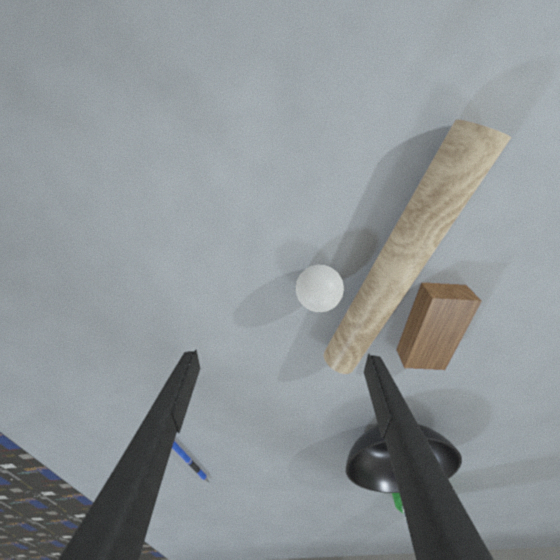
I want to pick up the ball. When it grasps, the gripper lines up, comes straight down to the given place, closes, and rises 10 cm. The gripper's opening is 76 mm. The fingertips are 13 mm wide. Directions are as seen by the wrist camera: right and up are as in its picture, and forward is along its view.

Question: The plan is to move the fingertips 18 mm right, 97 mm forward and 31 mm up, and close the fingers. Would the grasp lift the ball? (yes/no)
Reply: yes

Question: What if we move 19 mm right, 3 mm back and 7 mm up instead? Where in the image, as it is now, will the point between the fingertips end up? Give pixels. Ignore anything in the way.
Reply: (324, 347)

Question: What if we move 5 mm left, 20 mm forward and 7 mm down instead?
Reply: (271, 364)

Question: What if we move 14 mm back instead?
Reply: (282, 370)

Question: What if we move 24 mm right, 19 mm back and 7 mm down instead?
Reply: (342, 391)

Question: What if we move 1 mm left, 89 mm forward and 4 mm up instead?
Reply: (280, 322)

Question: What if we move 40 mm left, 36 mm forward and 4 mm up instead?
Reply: (212, 337)

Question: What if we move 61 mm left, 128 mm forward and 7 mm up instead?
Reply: (213, 312)

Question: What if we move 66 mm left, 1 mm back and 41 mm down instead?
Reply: (136, 452)
